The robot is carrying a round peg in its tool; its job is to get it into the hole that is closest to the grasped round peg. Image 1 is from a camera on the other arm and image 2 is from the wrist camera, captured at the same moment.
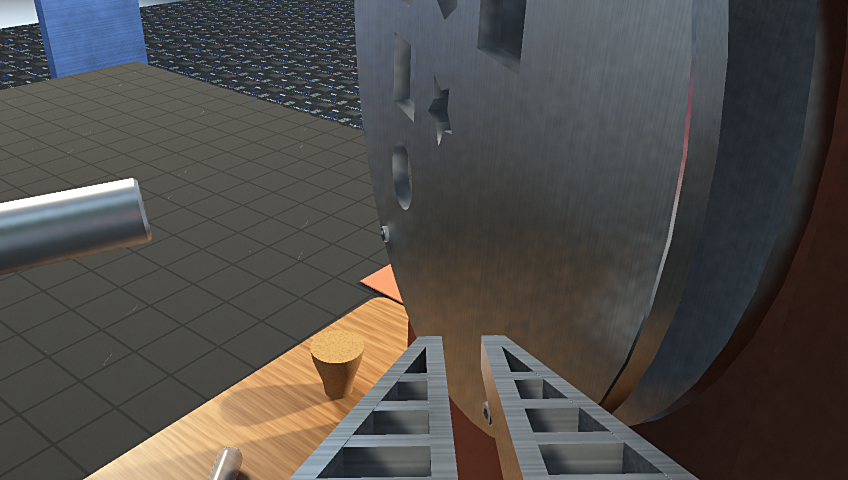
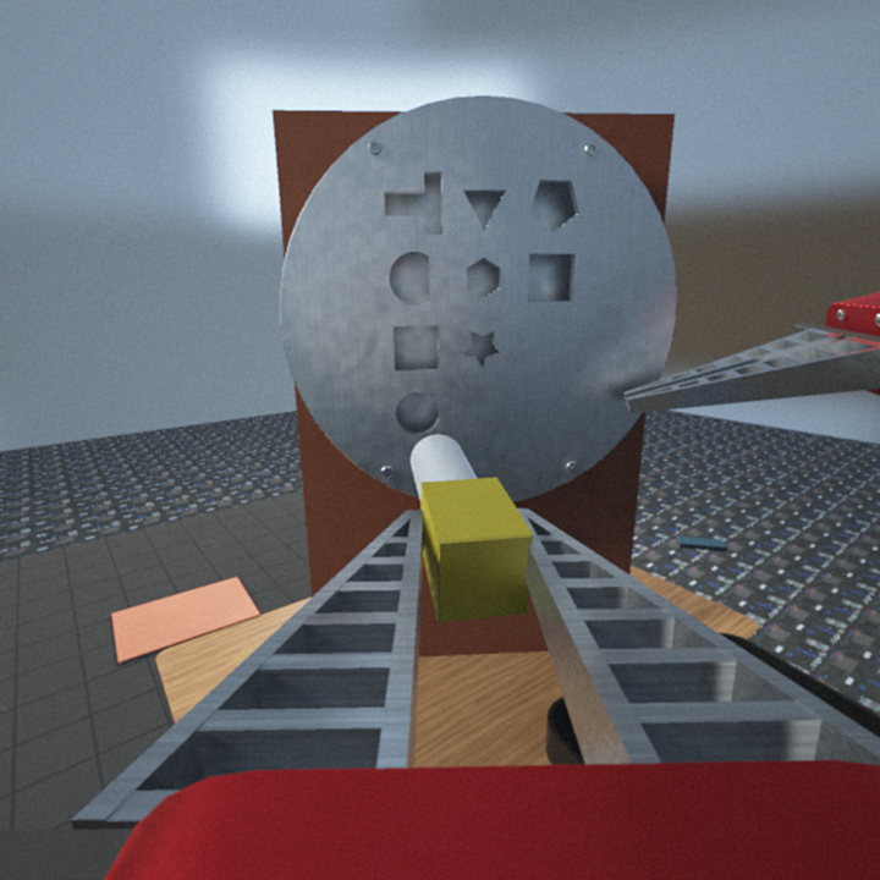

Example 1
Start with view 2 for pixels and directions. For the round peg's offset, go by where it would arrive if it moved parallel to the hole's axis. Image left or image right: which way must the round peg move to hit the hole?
Image left

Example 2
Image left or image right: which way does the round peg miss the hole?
Image right

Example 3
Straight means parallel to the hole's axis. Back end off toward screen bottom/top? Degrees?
Toward screen bottom, 4°

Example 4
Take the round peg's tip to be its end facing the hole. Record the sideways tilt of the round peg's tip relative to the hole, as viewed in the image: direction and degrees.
Left, 5°

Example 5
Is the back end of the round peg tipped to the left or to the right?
right
